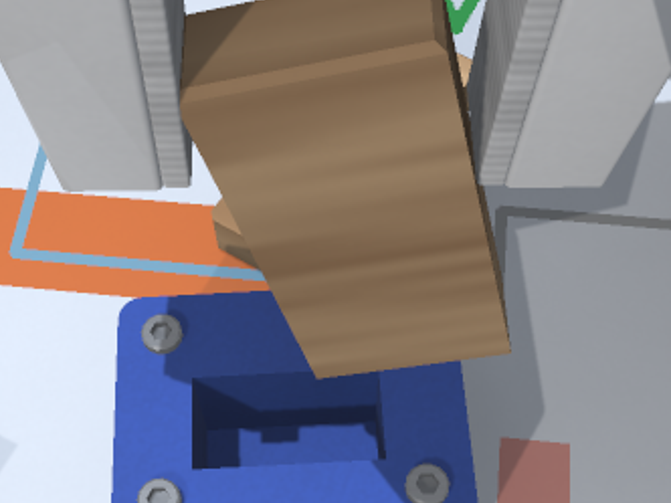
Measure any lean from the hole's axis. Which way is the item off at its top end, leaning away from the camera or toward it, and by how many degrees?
Away from the camera, 5°

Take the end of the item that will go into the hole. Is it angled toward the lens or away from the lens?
Toward the lens

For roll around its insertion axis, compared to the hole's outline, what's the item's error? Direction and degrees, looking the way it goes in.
Clockwise 2°

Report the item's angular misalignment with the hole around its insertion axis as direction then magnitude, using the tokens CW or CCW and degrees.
CW 2

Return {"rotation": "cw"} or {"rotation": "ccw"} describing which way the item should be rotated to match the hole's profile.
{"rotation": "ccw"}

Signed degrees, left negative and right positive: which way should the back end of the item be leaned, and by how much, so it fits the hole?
+13°

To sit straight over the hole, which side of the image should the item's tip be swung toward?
Left

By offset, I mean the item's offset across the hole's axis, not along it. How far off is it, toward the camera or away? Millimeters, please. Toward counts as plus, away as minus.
-2.6 mm

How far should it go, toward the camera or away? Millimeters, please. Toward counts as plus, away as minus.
+2.6 mm

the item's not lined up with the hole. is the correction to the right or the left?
to the left

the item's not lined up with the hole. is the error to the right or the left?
to the right
